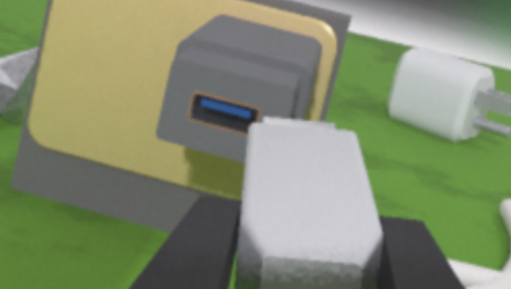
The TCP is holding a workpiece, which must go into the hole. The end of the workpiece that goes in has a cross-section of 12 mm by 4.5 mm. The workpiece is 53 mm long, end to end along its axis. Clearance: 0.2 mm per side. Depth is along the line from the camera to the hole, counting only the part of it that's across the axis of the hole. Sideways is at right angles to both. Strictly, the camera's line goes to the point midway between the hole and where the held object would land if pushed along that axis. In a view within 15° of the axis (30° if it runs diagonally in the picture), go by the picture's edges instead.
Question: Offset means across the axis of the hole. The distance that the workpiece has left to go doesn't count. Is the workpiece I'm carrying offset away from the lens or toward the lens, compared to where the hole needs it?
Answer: It's offset toward the lens.

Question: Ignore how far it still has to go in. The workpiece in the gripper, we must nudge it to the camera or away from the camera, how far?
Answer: Away from the camera, 9.0 mm.

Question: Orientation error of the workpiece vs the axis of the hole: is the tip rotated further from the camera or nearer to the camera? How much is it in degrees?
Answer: 0 degrees

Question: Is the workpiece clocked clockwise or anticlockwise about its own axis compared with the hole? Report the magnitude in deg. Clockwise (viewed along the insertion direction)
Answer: anticlockwise, 8 degrees

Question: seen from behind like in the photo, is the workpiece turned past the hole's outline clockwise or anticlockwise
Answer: anticlockwise

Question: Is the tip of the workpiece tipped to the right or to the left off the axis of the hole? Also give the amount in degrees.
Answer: left, 8 degrees

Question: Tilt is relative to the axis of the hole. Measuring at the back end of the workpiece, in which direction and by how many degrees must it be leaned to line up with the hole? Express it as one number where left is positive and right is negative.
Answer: +8°

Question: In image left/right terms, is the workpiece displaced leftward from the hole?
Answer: No

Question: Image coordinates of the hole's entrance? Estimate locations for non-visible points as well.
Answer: [223, 114]

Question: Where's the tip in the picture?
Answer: [298, 132]

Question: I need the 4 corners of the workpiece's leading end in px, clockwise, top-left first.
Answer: [263, 116], [335, 122], [332, 148], [260, 142]

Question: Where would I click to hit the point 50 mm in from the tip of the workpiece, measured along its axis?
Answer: [309, 275]

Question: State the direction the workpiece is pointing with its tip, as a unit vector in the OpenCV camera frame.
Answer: [0.02, -0.19, 0.98]

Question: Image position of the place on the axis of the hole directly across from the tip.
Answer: [204, 140]

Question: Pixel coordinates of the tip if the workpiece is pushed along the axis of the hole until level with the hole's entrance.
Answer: [307, 106]
